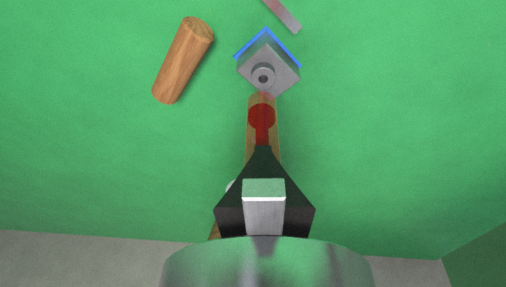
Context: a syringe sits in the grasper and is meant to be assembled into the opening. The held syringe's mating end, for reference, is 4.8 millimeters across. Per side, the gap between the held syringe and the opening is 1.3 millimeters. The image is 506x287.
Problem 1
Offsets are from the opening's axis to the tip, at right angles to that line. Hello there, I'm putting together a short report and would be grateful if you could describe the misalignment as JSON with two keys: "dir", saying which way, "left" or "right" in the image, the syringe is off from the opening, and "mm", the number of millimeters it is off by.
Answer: {"dir": "left", "mm": 1}
